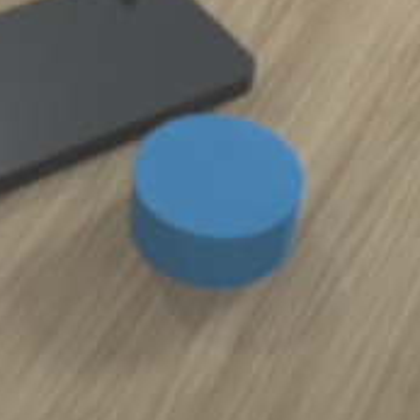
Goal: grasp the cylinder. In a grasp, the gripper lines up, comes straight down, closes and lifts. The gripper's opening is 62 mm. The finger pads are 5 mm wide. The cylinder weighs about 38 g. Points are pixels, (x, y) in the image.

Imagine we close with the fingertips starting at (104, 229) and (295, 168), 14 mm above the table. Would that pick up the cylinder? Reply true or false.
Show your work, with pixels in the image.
Way in: clear.
The fingers overlap it by 8 mm from their tips.
Width at the pads: 48 mm
Once gripped, the pads press on it head-on.
Weight: about 38 g
Center of mass: (214, 199), 1 mm horizontally from the middle of where it's gripped
The pads can hold that.
Answer: true
